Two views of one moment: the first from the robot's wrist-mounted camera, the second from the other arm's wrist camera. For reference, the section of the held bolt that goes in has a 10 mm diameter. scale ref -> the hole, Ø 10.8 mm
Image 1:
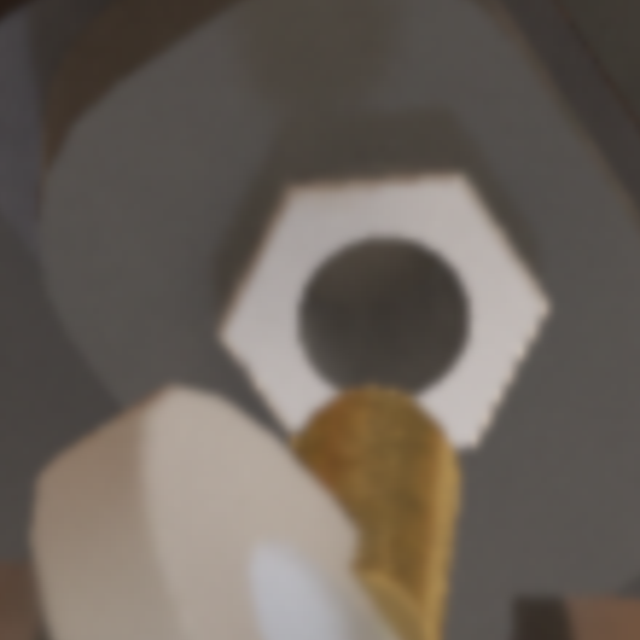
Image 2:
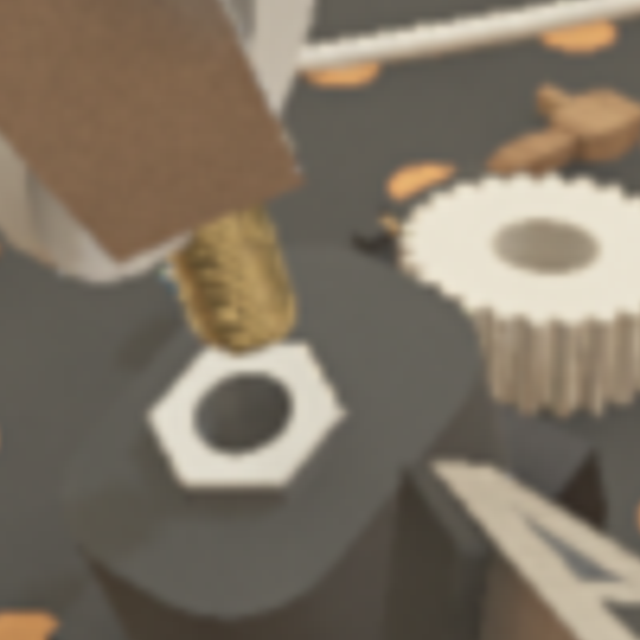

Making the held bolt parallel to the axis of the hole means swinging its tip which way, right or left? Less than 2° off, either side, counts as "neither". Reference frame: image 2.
neither
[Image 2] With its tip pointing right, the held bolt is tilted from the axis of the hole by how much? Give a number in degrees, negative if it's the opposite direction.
0
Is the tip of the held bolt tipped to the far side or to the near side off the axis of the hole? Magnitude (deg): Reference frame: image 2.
Far side, 8°
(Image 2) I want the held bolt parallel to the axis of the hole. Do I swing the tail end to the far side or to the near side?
Far side
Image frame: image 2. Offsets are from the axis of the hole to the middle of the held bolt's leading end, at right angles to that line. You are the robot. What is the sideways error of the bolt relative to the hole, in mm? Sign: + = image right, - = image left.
+3.7 mm
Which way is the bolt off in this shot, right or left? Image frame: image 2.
It's off to the right.
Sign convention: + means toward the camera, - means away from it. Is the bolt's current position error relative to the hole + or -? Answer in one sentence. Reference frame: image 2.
The error is +.
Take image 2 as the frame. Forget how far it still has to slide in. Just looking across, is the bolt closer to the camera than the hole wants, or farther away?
closer
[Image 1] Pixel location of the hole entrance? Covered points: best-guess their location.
(384, 320)
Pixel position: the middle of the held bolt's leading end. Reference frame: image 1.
(373, 466)
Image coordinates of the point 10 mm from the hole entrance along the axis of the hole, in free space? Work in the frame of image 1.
(397, 372)
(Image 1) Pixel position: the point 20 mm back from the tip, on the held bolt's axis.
(349, 596)
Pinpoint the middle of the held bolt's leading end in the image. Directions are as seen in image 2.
(245, 315)
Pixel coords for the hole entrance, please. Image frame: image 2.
(243, 412)
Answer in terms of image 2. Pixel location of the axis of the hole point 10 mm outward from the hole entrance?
(219, 353)
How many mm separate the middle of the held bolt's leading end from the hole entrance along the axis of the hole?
15.9 mm
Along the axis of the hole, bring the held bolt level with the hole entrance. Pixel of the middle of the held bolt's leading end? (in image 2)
(281, 412)
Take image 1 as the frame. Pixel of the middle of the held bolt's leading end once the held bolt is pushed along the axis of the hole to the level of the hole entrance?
(353, 377)
